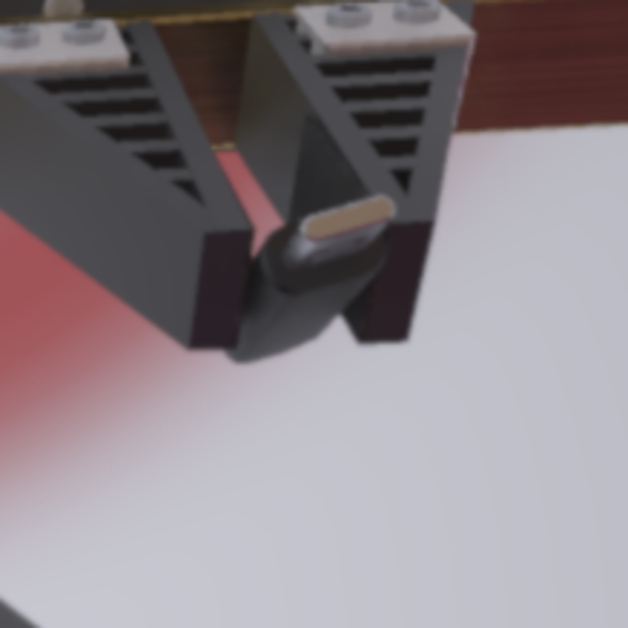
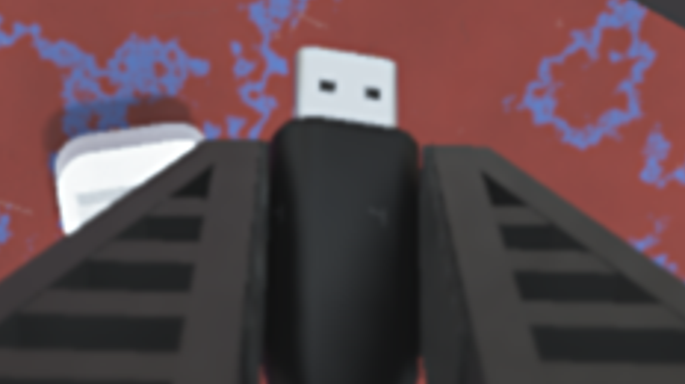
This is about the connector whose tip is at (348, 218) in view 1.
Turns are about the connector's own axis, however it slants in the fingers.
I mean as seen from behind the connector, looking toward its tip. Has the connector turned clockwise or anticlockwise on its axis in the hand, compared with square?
clockwise
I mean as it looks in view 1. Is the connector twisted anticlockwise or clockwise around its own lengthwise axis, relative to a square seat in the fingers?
anticlockwise
